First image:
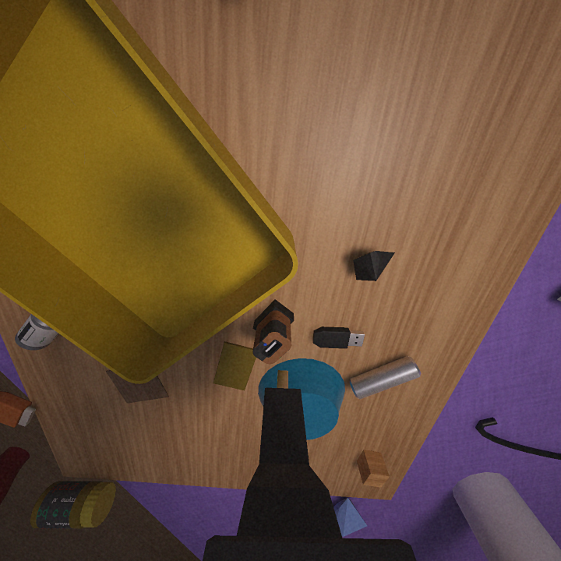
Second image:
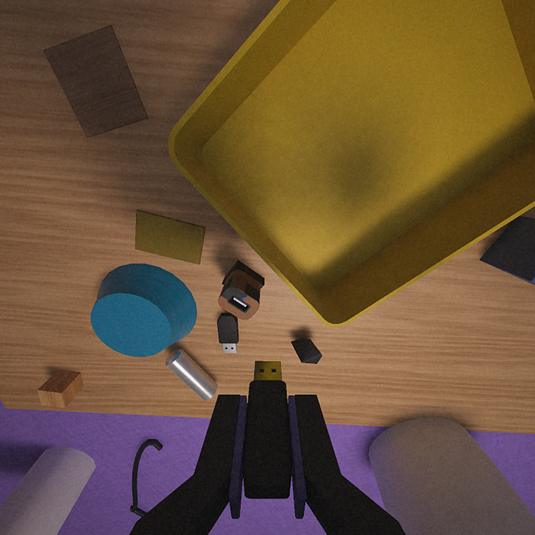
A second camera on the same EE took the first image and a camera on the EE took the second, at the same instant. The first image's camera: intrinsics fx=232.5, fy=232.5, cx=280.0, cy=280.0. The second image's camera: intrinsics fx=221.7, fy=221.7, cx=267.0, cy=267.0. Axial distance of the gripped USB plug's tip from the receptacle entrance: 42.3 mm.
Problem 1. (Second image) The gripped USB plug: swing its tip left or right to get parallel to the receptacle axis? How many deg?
0 degrees

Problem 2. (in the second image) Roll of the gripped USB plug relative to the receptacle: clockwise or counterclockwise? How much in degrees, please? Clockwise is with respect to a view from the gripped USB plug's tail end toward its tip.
Counterclockwise, 38 degrees

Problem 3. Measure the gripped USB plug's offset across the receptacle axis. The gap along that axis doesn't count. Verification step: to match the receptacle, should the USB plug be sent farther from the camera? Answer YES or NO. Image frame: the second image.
NO

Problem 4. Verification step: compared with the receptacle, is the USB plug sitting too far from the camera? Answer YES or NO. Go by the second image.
YES

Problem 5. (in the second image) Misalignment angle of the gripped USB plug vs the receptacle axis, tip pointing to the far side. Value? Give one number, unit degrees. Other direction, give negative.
1

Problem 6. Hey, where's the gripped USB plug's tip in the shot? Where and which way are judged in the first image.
(282, 380)

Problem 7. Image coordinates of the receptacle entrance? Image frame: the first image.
(271, 348)

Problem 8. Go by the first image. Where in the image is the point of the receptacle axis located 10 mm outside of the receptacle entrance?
(271, 359)

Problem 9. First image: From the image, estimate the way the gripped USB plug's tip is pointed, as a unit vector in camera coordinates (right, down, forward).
[0.03, -0.40, 0.91]

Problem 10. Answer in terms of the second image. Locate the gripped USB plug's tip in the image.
(267, 364)

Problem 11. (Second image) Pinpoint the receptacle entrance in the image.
(239, 303)

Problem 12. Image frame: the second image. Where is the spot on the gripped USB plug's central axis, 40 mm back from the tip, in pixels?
(267, 468)

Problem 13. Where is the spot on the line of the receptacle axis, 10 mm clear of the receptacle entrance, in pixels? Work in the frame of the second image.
(237, 313)

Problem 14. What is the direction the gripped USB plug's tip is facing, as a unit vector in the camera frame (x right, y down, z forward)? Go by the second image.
[0.01, -0.37, 0.93]

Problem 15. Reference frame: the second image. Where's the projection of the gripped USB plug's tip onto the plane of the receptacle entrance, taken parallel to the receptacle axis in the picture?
(267, 311)

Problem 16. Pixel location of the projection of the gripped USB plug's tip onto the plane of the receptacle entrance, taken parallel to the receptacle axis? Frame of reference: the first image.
(282, 325)

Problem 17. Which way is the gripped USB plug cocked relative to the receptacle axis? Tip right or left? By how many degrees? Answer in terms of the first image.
Right, 1 degree
